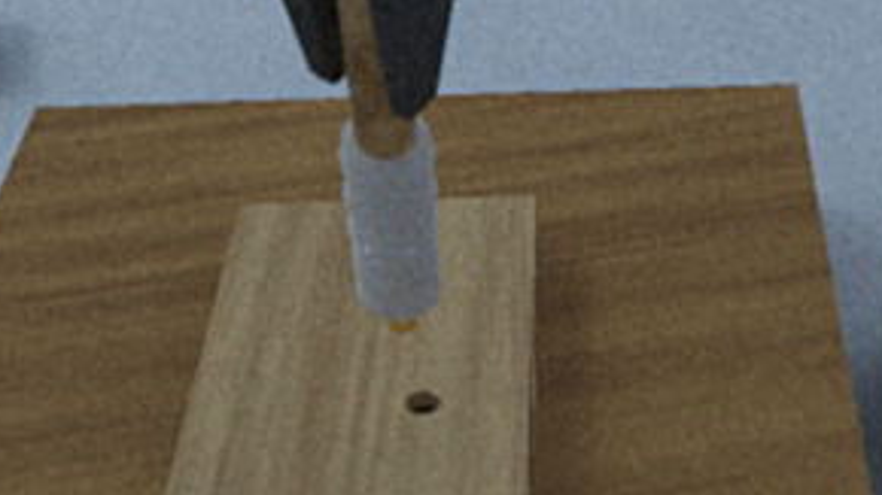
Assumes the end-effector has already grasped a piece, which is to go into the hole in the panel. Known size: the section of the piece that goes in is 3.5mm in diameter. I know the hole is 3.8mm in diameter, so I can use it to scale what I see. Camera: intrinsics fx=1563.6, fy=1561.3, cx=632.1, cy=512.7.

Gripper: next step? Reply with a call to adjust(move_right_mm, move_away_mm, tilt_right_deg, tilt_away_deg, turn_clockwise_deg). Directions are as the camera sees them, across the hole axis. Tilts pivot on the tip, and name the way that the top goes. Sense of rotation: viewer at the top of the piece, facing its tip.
adjust(0.8, 0.9, -3, 12, 0)
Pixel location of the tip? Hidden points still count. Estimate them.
(402, 321)
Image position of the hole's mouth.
(423, 402)
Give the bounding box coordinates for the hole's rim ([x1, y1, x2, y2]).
[406, 391, 440, 414]
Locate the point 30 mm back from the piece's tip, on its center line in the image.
(382, 101)
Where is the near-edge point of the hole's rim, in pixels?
(424, 413)
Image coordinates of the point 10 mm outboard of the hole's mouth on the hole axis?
(412, 332)
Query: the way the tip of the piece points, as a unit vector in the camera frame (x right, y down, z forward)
[-0.06, 0.54, 0.84]
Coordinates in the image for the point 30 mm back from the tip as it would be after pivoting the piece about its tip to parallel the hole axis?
(360, 62)
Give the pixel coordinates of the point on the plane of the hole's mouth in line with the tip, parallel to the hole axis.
(416, 408)
